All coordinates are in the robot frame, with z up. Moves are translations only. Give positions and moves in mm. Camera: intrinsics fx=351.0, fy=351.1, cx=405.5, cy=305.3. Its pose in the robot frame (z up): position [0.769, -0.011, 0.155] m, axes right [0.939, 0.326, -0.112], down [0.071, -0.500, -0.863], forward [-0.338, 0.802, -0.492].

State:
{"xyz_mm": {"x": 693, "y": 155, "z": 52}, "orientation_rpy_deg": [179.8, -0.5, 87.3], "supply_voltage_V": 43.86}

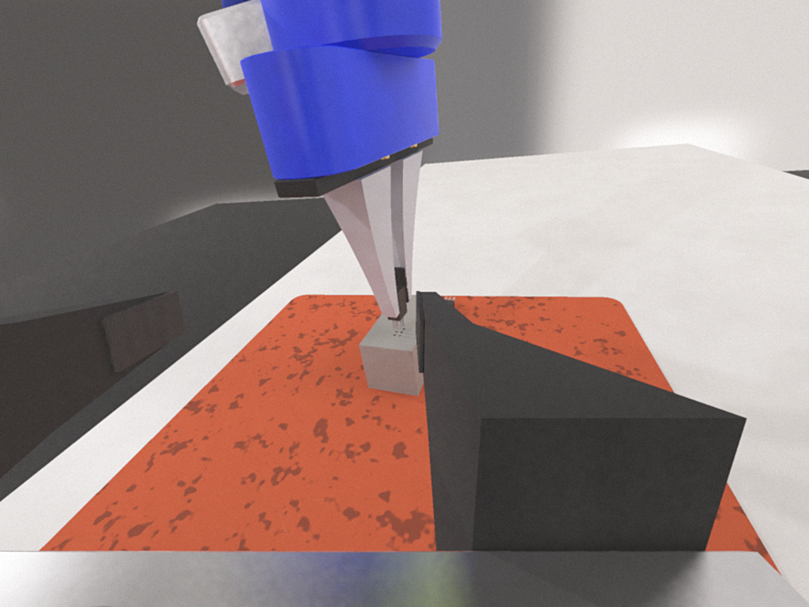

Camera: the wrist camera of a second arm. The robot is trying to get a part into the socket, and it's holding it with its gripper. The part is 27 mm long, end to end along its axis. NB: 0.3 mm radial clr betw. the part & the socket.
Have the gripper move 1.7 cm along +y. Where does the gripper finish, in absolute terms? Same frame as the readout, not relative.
{"x": 693, "y": 172, "z": 52}

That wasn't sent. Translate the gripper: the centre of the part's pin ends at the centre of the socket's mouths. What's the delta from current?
{"x": 0, "y": 0, "z": -3}
